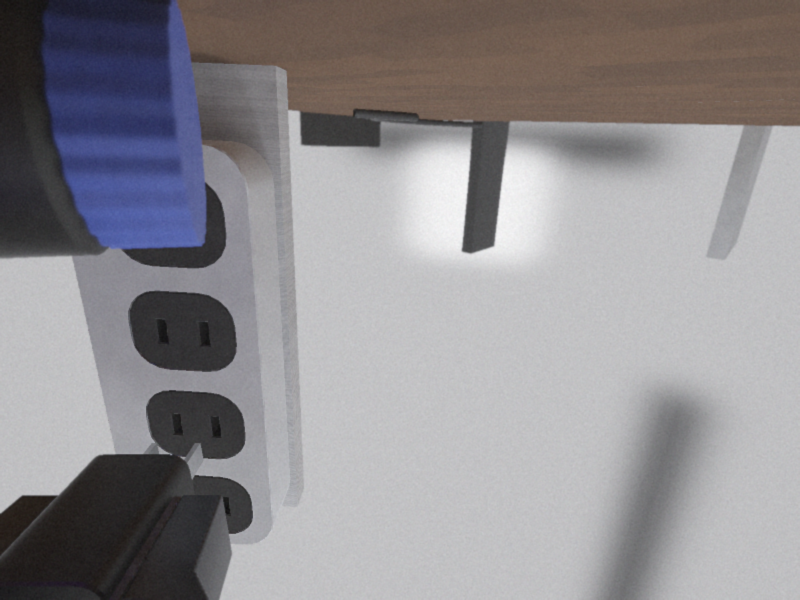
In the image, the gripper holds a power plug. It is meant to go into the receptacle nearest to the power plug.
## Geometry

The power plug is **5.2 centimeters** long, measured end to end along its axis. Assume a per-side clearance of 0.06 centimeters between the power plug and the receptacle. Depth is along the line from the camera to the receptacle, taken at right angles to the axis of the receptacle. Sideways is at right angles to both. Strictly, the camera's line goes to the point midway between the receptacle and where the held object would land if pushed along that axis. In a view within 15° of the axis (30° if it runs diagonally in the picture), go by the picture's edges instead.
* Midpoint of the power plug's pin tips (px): (178, 450)
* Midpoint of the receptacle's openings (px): (195, 425)
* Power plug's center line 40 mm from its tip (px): (90, 576)
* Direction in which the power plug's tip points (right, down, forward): [0.00, -0.35, 0.94]
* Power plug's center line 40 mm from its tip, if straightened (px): (81, 576)
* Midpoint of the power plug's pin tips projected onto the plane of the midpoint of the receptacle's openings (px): (198, 424)
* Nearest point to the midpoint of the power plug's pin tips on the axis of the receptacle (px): (175, 451)
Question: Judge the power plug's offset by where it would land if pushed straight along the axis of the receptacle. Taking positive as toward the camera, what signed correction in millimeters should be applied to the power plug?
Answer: -0.9 mm
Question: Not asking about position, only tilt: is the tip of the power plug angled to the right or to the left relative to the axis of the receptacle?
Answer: Left
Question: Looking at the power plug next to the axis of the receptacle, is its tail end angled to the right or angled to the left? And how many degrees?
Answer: Right, 2.2°
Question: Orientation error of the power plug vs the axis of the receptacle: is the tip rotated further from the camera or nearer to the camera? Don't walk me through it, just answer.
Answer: Further
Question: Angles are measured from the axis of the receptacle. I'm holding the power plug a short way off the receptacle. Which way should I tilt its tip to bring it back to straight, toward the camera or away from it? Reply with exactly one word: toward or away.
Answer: toward
